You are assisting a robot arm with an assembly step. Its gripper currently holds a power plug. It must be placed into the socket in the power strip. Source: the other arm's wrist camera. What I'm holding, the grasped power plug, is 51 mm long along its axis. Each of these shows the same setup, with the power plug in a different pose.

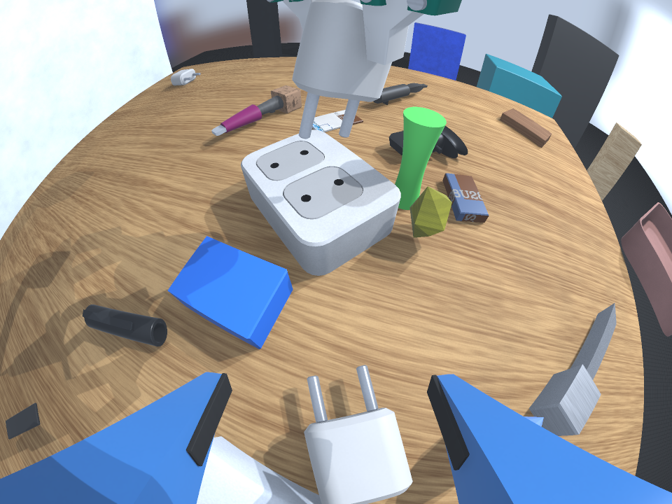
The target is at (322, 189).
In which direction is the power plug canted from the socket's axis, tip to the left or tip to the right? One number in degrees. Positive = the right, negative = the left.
-15

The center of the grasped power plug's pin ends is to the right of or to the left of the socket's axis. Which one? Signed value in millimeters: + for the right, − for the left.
2

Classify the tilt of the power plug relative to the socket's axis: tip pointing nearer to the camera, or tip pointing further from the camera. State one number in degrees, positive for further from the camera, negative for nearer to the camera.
-11

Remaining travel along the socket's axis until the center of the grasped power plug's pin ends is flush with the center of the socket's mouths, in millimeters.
32 mm

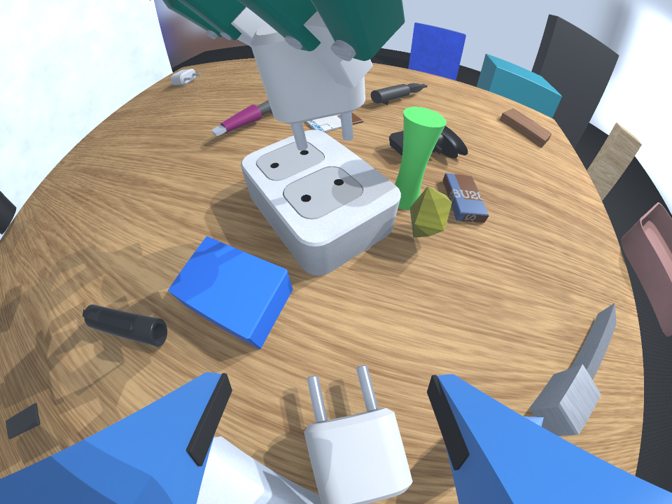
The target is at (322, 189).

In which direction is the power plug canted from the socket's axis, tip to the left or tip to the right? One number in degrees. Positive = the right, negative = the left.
6

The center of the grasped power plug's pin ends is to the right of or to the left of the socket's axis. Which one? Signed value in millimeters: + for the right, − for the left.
2

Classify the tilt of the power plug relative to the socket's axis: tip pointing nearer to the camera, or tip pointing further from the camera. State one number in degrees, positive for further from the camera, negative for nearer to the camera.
7

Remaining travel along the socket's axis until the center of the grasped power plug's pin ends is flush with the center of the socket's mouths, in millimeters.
27 mm

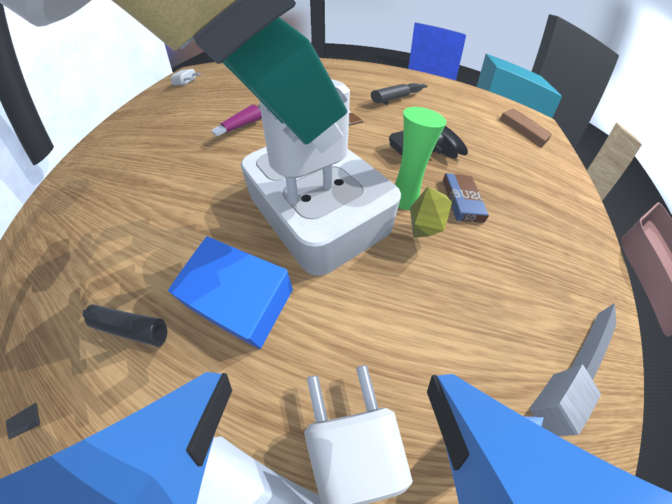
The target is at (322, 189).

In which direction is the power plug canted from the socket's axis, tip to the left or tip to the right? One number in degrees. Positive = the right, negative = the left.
-1

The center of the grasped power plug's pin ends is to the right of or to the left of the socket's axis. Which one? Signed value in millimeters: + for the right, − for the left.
-6

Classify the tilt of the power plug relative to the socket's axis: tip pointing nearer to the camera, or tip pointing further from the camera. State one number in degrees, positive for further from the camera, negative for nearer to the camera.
-6

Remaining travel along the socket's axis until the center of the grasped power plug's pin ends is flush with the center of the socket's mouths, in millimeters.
1 mm

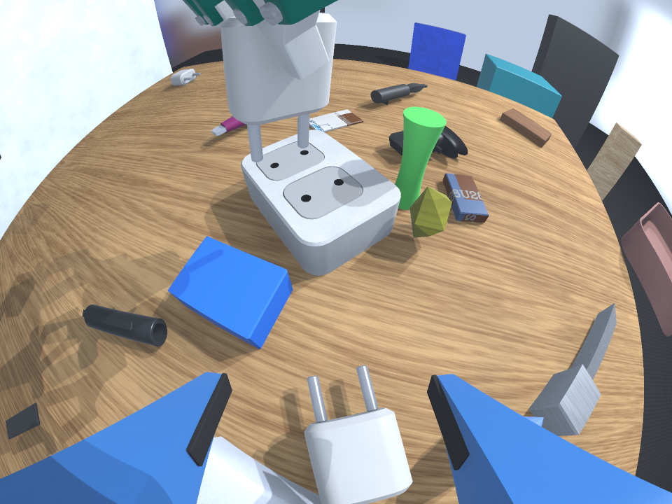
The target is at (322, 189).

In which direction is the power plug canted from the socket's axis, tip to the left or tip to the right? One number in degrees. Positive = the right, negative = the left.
-6

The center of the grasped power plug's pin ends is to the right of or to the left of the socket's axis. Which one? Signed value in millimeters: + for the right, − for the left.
-16

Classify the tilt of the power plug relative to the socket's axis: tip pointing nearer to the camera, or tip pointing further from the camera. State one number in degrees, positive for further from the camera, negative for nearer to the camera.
-1

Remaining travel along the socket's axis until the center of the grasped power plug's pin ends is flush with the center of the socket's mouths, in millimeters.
30 mm

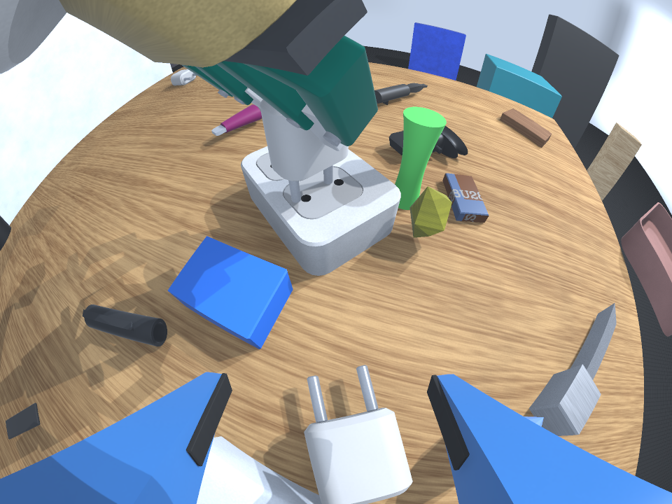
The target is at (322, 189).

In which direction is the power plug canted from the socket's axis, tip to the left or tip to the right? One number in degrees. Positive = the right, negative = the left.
0

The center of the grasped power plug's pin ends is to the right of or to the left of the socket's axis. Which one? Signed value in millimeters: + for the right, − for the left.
-5

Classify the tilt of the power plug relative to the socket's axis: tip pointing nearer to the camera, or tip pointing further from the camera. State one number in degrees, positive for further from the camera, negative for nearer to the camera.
1

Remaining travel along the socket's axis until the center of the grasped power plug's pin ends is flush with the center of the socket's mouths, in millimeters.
0 mm

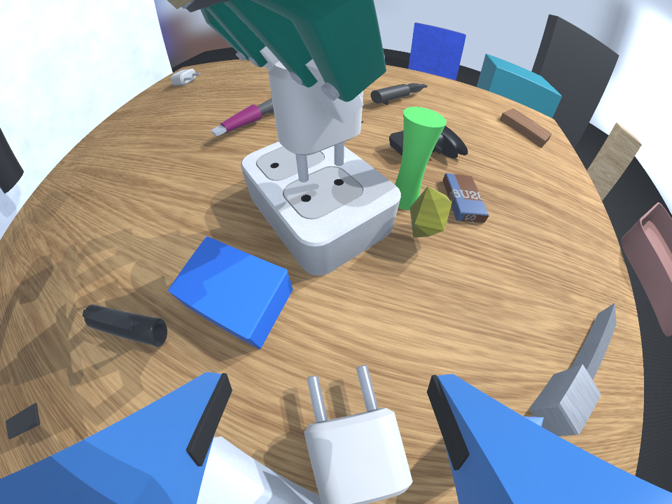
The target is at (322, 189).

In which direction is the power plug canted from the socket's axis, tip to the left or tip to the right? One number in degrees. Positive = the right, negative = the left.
0

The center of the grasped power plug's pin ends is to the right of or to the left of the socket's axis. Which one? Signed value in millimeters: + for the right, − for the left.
0

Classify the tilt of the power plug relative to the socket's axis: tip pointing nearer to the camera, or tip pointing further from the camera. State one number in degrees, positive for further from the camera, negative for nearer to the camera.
0

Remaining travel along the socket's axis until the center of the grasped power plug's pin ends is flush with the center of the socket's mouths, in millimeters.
11 mm

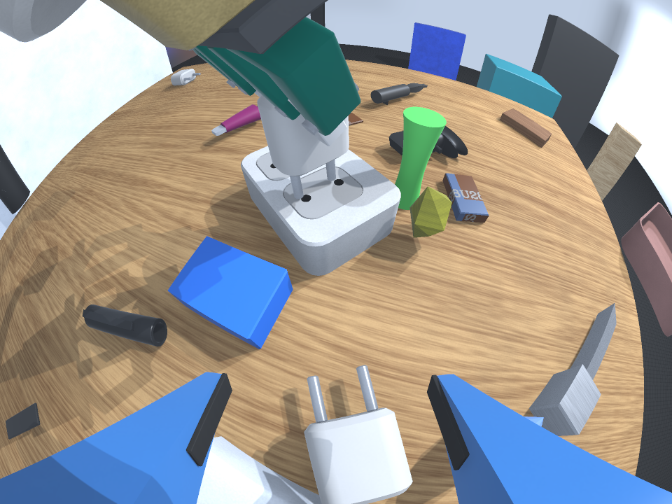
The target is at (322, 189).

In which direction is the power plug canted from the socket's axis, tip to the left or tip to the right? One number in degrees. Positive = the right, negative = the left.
3

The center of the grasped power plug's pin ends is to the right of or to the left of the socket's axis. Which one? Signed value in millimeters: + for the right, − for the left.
-3

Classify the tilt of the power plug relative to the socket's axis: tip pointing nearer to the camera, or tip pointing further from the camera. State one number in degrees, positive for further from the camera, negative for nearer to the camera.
0

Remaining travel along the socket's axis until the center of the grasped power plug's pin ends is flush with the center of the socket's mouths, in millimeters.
1 mm

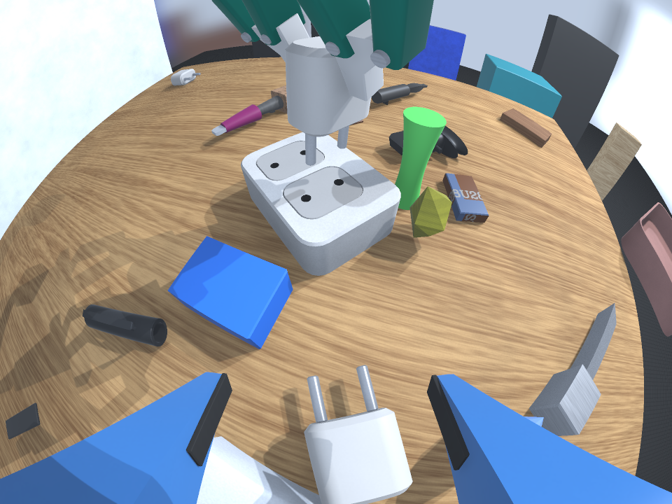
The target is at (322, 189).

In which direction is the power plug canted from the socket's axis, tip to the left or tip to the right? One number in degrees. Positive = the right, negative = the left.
-4

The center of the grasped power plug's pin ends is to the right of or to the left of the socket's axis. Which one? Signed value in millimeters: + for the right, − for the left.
2

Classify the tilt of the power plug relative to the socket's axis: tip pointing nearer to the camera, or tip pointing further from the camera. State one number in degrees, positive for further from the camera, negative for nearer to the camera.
2

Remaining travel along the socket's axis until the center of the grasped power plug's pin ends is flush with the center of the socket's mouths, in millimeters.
18 mm
